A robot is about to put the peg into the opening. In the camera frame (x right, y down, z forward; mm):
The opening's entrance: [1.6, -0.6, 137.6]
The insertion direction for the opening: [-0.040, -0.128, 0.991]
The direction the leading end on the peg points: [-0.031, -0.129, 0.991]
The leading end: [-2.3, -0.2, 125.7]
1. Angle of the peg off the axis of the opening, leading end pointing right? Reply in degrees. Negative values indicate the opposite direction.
+1
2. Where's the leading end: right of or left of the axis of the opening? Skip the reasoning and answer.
Left
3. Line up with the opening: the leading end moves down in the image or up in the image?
Down
